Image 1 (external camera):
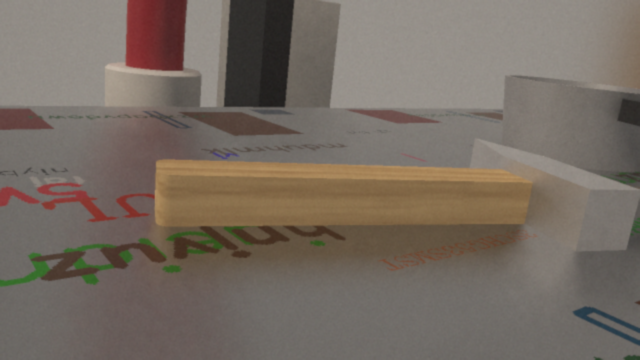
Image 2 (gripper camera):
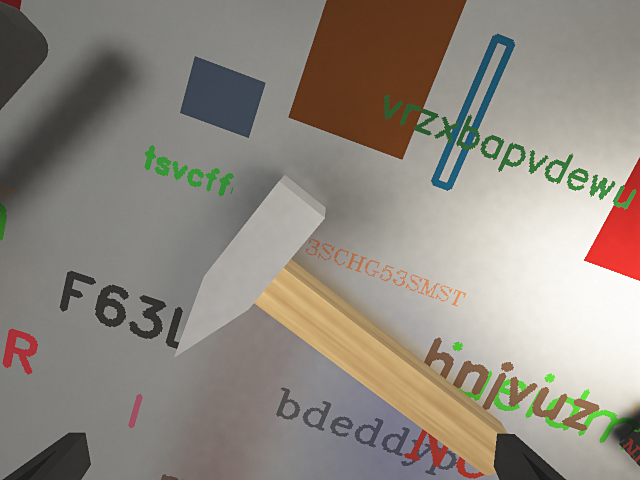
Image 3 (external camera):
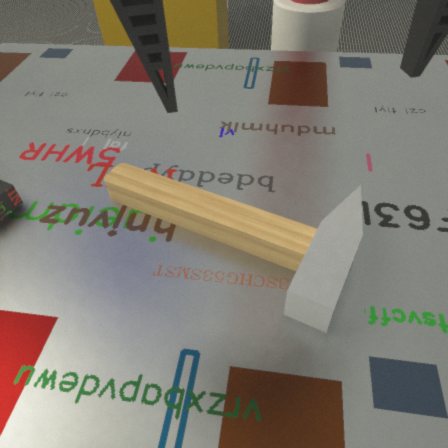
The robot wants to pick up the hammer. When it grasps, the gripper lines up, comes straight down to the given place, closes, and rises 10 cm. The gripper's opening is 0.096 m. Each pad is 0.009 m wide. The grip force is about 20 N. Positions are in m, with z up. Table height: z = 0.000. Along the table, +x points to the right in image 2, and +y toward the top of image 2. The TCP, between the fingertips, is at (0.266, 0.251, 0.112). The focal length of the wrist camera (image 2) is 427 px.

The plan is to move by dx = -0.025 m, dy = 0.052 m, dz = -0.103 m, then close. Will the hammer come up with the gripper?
No

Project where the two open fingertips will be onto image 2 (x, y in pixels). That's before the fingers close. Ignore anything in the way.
(144, 180) and (361, 177)

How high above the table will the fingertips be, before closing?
0.009 m

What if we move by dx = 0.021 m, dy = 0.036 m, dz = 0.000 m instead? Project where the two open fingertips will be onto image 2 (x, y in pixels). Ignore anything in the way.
(163, 308) and (615, 306)
